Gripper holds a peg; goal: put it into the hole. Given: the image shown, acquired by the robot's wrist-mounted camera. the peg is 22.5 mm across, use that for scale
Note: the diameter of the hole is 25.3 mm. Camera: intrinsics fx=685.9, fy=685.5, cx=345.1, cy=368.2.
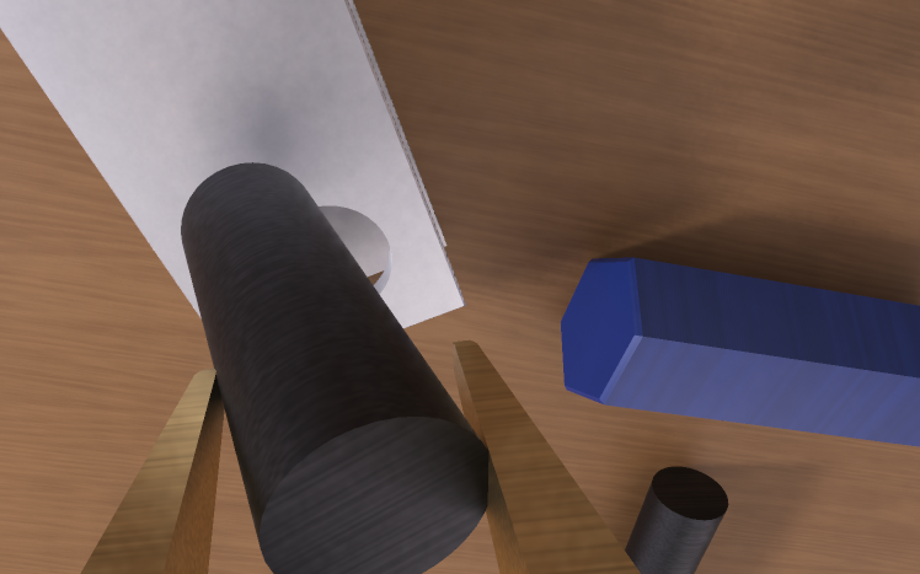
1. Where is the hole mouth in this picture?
[329, 264]
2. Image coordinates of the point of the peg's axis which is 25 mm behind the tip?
[285, 304]
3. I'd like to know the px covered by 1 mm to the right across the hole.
5.0
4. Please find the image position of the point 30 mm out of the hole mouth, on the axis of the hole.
[332, 354]
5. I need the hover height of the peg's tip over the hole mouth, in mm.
18.4
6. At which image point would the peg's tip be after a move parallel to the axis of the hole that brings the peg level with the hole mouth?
[258, 185]
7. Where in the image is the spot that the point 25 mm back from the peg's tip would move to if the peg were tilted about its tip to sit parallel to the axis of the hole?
[237, 315]
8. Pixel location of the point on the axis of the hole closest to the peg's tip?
[331, 315]
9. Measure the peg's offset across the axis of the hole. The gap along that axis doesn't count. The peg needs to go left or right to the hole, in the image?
Right
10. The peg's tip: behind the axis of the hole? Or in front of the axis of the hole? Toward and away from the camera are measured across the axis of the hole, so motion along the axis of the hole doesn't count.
In front
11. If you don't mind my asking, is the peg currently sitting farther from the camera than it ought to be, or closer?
closer
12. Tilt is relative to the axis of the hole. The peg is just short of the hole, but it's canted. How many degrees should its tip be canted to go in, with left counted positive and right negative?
-15°
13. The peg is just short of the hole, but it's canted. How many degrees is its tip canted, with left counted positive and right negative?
+15°
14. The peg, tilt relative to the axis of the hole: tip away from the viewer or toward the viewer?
Away
